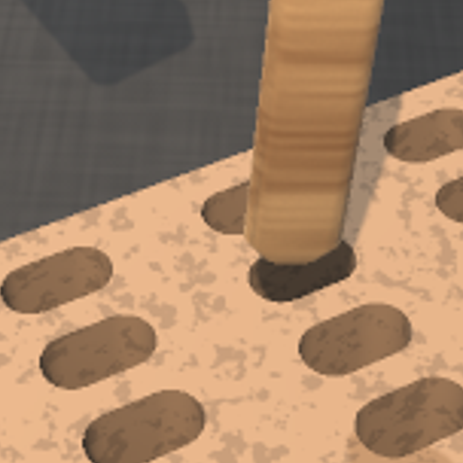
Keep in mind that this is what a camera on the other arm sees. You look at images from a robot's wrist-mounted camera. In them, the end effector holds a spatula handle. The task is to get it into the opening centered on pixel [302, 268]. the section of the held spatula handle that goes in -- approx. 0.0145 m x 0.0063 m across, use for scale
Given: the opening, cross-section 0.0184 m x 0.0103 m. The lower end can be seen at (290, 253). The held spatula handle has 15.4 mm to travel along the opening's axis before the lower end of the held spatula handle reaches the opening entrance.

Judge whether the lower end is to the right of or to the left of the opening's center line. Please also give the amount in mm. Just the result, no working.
2.0 mm left
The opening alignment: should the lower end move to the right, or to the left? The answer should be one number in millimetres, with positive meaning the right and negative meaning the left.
2.0
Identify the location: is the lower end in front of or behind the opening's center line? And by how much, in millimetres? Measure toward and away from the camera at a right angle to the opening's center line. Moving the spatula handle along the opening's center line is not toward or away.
10.9 mm in front
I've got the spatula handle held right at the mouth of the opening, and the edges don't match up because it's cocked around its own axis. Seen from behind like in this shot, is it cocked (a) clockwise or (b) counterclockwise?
a
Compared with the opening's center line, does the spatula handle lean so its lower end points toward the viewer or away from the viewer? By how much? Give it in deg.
0°
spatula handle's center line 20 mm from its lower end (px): (304, 155)
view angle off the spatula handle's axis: 43°
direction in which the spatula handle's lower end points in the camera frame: [-0.06, 0.77, 0.63]
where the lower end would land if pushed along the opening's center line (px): (286, 321)
